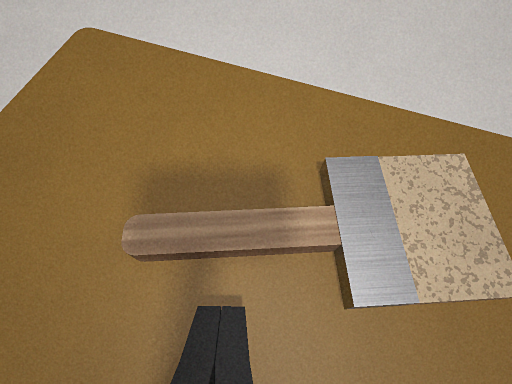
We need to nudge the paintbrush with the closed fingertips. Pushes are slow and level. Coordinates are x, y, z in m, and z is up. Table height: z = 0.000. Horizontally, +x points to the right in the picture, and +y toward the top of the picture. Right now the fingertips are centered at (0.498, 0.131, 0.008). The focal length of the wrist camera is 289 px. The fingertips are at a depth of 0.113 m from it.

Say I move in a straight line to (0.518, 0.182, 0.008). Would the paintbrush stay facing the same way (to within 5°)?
No.

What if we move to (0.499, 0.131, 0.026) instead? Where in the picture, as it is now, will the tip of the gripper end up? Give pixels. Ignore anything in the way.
(220, 316)

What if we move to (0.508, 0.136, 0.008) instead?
(246, 305)

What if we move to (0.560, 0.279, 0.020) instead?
(340, 39)
